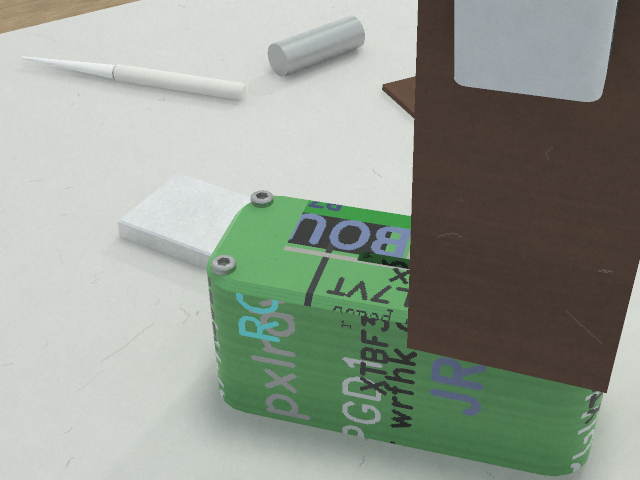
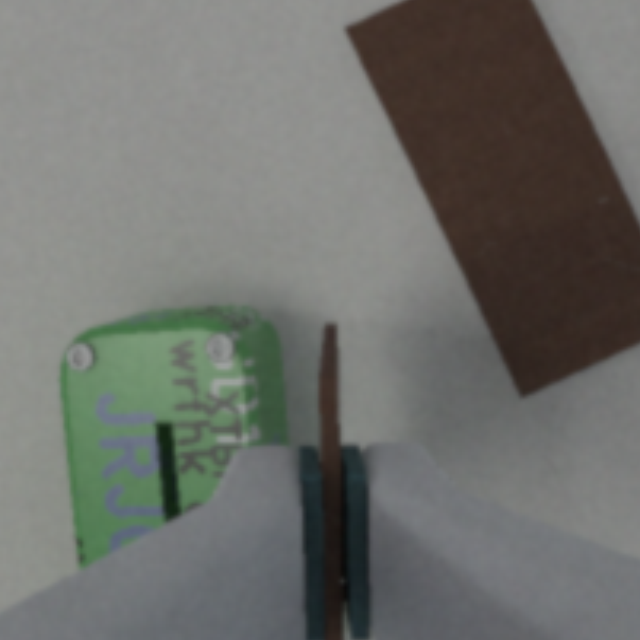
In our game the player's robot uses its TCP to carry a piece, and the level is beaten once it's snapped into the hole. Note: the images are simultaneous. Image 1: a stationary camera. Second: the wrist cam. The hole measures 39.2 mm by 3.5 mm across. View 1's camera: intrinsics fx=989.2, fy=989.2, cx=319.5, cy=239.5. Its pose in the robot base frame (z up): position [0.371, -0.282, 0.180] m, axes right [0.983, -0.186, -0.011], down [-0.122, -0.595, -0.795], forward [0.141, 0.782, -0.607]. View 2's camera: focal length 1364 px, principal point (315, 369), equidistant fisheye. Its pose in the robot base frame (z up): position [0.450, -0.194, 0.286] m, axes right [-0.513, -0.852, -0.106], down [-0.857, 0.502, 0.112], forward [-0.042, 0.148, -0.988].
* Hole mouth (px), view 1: (444, 270)
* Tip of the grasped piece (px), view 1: (505, 366)
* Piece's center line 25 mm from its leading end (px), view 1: (517, 272)
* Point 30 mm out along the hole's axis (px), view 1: (453, 156)
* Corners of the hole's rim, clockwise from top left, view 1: (360, 251), (533, 280), (532, 289), (356, 260)
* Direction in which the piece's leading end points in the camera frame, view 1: [0.04, 0.74, 0.67]
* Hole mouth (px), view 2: (173, 524)
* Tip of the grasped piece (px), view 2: (333, 428)
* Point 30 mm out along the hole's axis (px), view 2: (136, 564)
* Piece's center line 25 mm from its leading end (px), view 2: (333, 452)
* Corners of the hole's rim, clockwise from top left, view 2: (154, 422), (172, 421), (191, 624), (174, 624)
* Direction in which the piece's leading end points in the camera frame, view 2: [0.01, -0.11, 0.99]
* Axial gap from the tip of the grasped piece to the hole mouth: 5.2 mm
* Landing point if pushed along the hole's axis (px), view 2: (336, 424)
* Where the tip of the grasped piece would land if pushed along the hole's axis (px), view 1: (502, 385)

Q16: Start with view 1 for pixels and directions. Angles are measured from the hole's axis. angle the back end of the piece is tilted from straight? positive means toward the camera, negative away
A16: +5°

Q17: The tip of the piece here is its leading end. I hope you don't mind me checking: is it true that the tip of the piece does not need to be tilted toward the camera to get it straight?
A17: No

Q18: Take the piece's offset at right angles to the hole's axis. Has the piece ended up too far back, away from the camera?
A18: No

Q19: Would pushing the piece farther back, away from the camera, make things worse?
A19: No

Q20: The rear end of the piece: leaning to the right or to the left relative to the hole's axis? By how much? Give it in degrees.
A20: 1° left

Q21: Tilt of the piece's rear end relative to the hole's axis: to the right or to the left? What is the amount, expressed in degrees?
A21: 1° left

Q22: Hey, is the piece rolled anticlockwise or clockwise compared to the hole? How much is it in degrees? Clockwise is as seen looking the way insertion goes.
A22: 3° clockwise

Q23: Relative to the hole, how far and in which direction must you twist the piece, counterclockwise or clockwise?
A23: Twist it 3° counterclockwise.

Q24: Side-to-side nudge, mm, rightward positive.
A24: -14.4 mm

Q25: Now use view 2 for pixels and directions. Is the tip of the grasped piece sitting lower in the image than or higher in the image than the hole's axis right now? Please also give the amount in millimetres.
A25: 19.6 mm higher

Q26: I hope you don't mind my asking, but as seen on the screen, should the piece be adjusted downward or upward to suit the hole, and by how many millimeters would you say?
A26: Downward, 19.6 mm

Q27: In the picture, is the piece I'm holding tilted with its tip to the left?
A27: Yes

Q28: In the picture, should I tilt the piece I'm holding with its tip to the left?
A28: No

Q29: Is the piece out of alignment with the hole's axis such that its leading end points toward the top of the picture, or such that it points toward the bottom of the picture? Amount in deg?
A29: 0°
